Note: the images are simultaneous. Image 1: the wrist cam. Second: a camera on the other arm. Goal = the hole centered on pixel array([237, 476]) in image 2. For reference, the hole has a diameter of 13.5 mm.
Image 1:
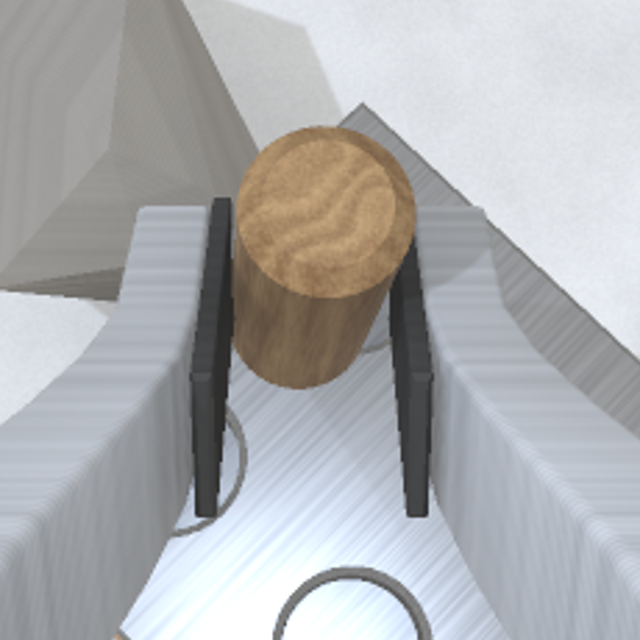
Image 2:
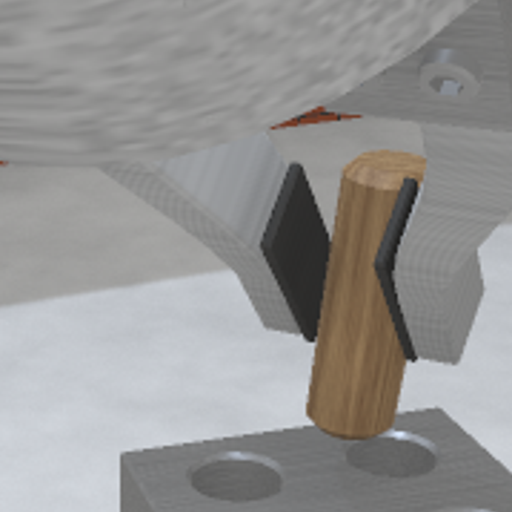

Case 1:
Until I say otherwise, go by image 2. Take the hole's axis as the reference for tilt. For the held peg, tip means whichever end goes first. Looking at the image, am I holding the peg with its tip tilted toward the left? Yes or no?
Yes
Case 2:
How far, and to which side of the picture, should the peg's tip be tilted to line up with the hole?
3.8° to the right
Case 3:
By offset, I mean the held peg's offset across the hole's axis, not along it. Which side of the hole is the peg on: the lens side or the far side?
the far side
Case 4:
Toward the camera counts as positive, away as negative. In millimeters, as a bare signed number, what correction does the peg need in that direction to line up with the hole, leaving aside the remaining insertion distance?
7
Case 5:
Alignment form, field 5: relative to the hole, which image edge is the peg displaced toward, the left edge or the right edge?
Right edge
